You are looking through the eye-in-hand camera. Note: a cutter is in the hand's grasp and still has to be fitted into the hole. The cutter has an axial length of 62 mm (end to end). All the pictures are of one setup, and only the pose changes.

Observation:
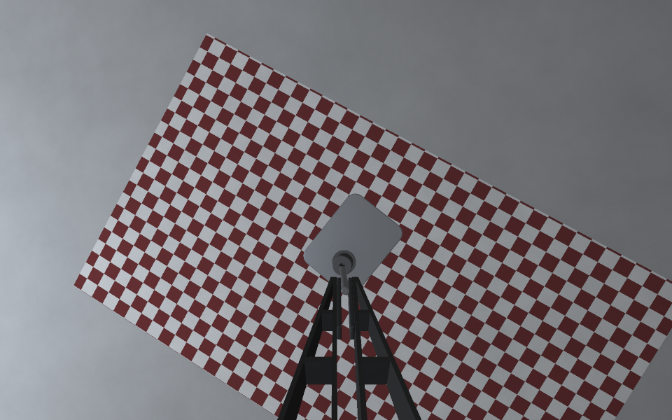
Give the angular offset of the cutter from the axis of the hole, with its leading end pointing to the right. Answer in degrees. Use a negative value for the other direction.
-5.8

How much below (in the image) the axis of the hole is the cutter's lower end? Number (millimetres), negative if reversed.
-2.6
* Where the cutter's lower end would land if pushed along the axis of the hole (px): [345, 262]
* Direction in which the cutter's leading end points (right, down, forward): [0.00, 0.01, 1.00]

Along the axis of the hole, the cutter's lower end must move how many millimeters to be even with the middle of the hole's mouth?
Unclear from nearly end-on: roughly 19 to 44 mm. A look from the side would settle it.

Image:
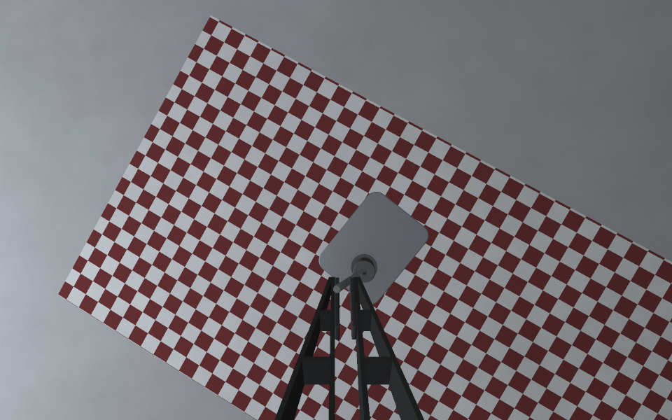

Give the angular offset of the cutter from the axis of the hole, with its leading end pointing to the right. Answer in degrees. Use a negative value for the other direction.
11.6

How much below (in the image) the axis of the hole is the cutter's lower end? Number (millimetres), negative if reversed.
-0.8
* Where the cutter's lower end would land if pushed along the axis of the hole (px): [363, 270]
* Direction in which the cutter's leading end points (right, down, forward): [0.27, 0.04, 0.96]

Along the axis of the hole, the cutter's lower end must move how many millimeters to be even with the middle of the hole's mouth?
Unclear from nearly end-on: roughly 0 to 20 mm. A look from the side would settle it.

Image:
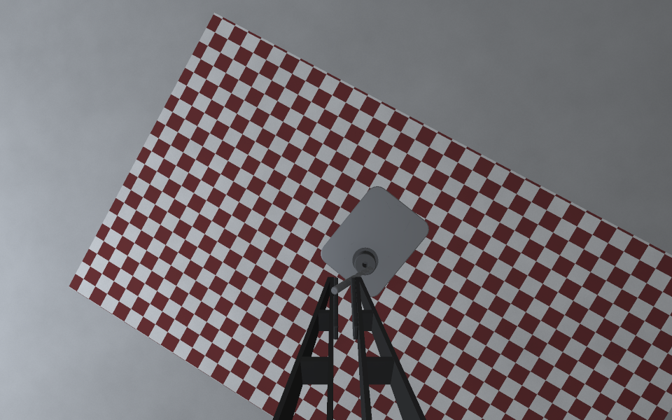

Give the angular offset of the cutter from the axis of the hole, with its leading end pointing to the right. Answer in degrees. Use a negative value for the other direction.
16.2

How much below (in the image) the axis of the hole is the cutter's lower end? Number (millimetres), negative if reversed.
1.0
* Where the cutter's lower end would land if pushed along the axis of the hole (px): [370, 266]
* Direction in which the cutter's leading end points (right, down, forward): [0.36, 0.00, 0.93]

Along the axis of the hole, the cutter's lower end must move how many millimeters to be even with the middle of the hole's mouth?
Unclear from nearly end-on: roughly 3 to 25 mm. A look from the side would settle it.

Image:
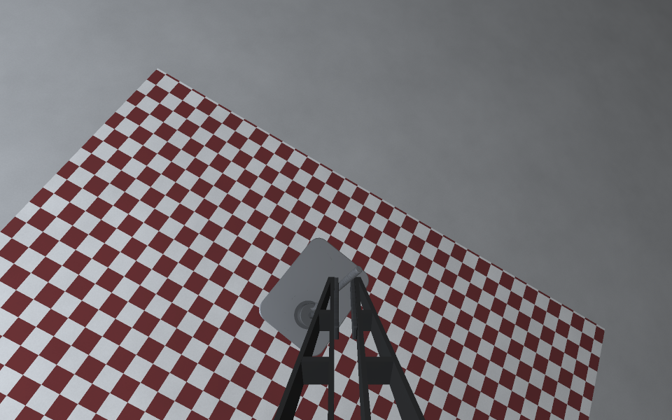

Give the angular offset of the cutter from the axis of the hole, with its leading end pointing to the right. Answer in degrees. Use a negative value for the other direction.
-11.7

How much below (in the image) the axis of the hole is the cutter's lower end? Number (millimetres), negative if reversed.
-3.3
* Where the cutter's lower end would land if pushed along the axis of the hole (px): [311, 309]
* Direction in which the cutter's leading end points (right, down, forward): [-0.39, 0.53, 0.75]

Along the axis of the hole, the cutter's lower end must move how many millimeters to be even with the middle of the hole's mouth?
Unclear from nearly end-on: roughly 1 to 23 mm. A look from the side would settle it.

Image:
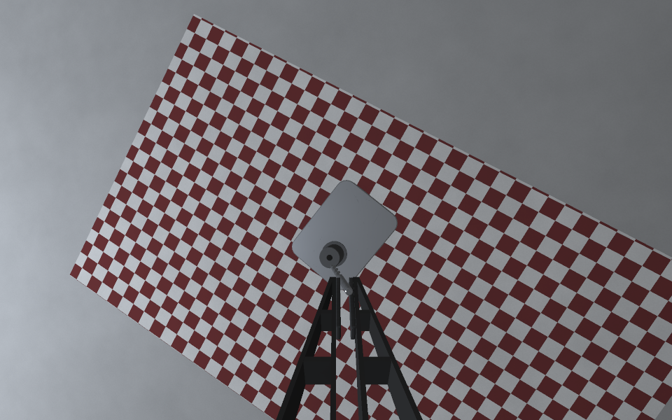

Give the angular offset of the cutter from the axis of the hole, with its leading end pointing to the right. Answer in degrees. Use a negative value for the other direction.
-17.4

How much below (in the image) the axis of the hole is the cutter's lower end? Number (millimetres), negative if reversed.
4.6
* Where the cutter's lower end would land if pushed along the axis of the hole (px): [334, 264]
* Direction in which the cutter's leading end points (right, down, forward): [-0.12, -0.01, 0.99]

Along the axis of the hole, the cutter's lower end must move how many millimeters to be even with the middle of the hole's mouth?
Unclear from nearly end-on: roughly 2 to 25 mm. A look from the side would settle it.

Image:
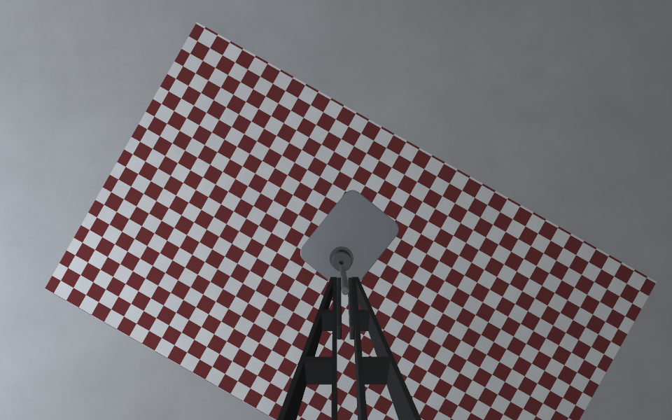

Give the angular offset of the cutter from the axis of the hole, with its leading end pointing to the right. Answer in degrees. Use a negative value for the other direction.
0.0

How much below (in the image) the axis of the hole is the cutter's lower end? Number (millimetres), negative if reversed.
0.0
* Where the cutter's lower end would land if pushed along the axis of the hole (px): [341, 261]
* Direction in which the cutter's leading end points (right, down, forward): [0.00, 0.01, 1.00]

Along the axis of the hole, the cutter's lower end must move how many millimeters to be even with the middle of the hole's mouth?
Unclear from nearly end-on: roughly 20 to 44 mm. A look from the side would settle it.

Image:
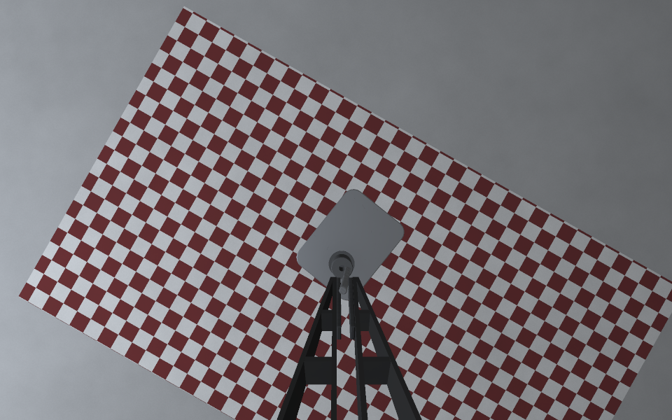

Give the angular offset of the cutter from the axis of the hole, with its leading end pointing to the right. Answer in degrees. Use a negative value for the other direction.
4.1

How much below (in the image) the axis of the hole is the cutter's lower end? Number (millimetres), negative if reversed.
-0.2
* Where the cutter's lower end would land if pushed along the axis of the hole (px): [347, 267]
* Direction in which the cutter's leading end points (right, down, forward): [0.07, 0.02, 1.00]

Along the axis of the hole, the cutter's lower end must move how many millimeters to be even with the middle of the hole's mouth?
Unclear from nearly end-on: roughly 0 to 21 mm. A look from the side would settle it.
